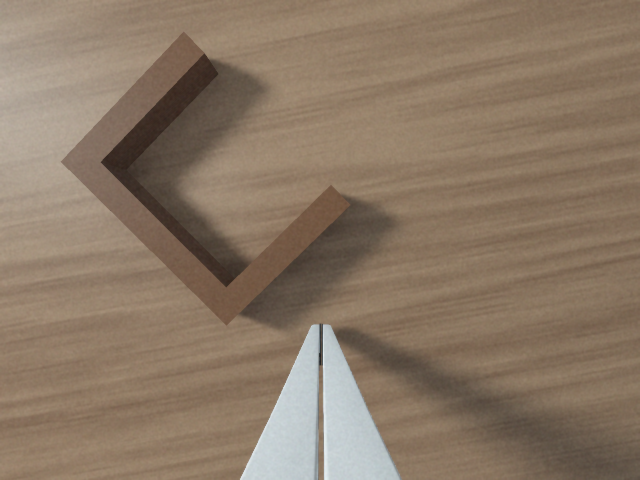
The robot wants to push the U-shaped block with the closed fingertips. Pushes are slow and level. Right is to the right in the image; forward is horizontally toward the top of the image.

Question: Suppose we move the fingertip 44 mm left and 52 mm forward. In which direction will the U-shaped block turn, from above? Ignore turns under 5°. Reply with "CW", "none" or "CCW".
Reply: none
